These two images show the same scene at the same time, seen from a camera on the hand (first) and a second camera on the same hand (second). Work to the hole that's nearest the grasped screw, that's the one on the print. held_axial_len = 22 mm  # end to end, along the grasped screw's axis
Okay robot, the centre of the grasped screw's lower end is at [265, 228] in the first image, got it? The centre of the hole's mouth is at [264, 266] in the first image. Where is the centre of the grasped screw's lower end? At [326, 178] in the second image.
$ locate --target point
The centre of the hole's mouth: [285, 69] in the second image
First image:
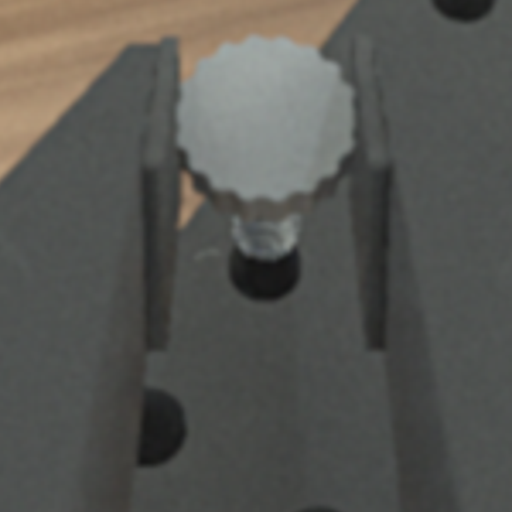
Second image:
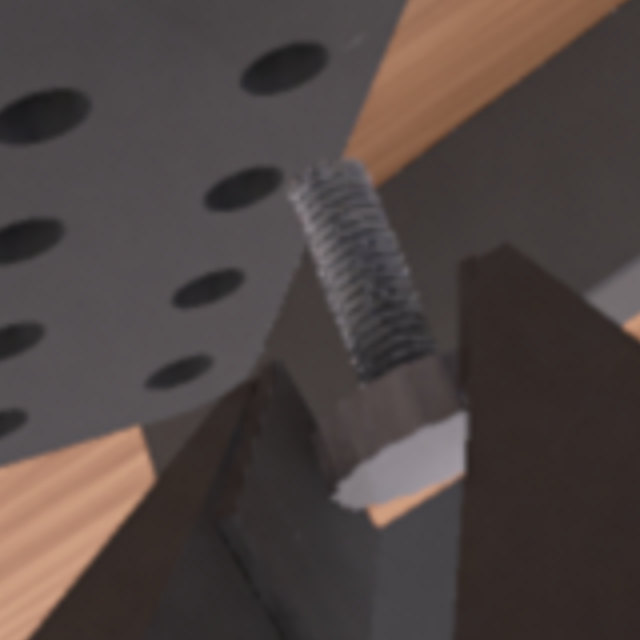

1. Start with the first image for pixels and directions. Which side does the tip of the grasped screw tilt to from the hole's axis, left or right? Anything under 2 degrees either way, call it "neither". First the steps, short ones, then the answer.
Tip at [265, 228]
20 mm back along its center line: [265, 126]
If it were straight, that would be at [265, 125]
The difference has a component of 0.2 px right
At about 12.69 px/mm, that's 0.2 / 12.69 = 0.0 mm
Its tail end leans asin(0.0 / 20) = 0° that way
Answer: neither
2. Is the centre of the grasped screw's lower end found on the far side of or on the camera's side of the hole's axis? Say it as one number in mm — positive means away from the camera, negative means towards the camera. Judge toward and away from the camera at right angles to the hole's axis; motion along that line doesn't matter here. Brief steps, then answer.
The first image: tip at [265, 228], hole at [264, 266]
The second image: tip at [326, 178], hole at [285, 69]
Let g be the gap along the axis, d the offset away from the first image's camera, and s the offset to the right in the first image
s ≈ 0.1 mm
In the first image it looks 3.3 mm out along the axis: 0.38 g + 0.93 d = 3.3
In the second image it looks 8.6 mm out along the axis: 0.88 g + 0.47 d + 0.1 s = 8.6
Solving: g = 10.1 mm, d = -0.6 mm
Answer: -0.6
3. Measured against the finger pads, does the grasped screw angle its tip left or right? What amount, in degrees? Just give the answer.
0 degrees
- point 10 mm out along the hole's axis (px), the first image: [264, 222]
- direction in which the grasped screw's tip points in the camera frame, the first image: [0.00, 0.56, 0.83]
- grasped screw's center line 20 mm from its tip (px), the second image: [425, 430]
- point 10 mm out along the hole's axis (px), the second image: [329, 179]
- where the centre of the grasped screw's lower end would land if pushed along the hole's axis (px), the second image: [282, 66]
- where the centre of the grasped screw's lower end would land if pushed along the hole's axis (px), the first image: [265, 272]
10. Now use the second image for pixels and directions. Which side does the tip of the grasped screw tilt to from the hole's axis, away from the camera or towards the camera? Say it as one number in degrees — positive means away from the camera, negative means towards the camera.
0
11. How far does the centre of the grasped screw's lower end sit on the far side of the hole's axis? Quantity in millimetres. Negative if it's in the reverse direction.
-0.6
